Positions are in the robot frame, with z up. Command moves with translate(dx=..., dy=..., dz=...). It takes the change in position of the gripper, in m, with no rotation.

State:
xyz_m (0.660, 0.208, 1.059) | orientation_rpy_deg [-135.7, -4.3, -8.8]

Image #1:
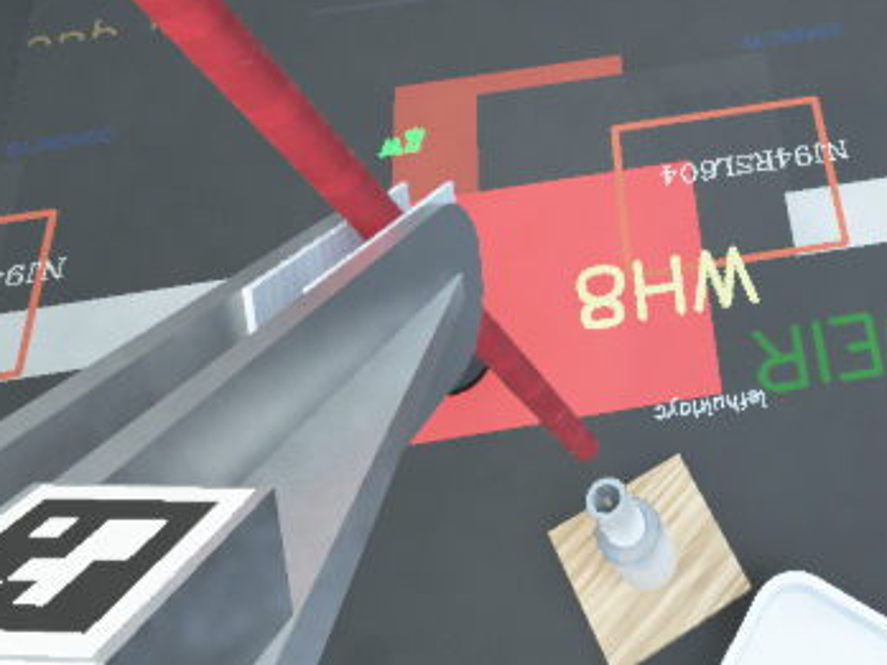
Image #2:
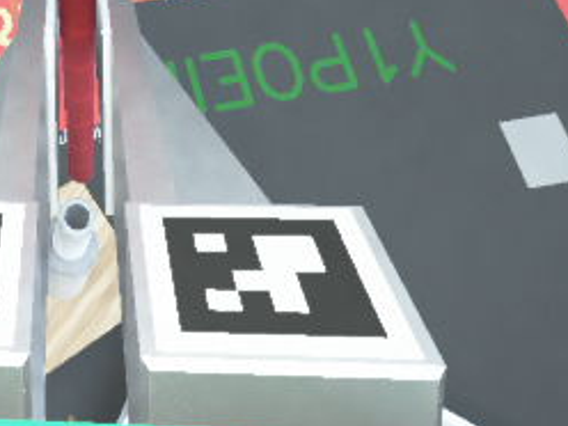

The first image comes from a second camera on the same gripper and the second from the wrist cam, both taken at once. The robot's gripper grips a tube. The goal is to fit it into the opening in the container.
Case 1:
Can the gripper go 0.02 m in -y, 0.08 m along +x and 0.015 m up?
translate(dx=0.080, dy=-0.020, dz=0.015)
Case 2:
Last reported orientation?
[-135.7, -4.3, -8.8]
